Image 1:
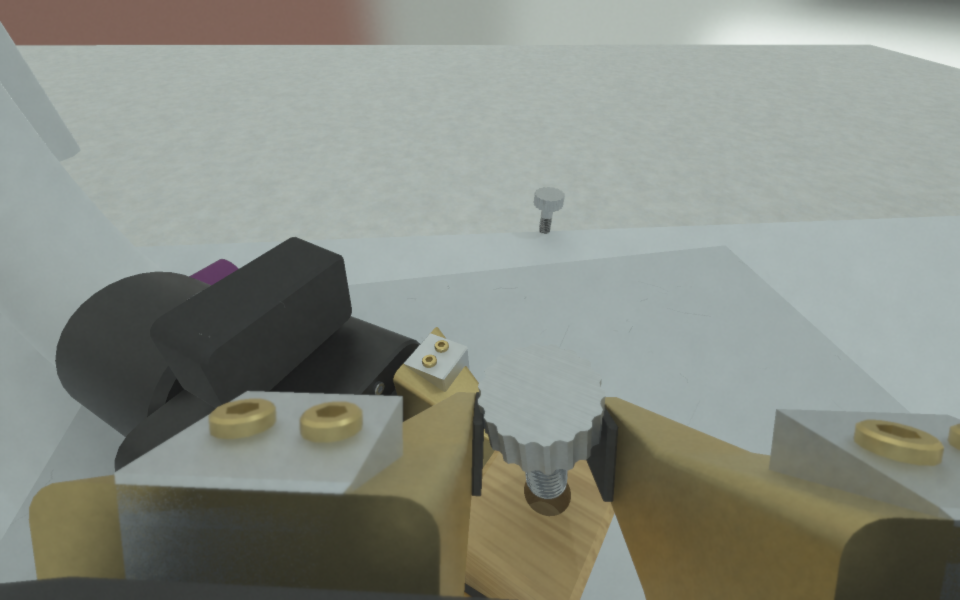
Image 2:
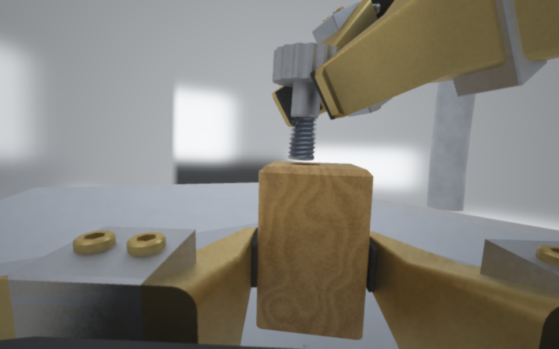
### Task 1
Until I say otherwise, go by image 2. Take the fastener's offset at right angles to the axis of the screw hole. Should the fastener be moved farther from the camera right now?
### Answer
Yes
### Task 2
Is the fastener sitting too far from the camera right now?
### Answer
No
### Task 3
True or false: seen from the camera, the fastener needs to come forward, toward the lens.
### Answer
False
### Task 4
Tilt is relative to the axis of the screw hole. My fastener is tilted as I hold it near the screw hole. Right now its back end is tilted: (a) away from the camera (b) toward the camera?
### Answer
b
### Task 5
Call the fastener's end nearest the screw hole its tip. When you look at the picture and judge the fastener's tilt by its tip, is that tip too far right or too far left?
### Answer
The tip is too far left.
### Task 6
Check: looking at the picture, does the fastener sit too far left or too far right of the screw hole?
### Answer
Too far left
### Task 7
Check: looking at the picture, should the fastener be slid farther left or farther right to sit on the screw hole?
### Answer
Farther right
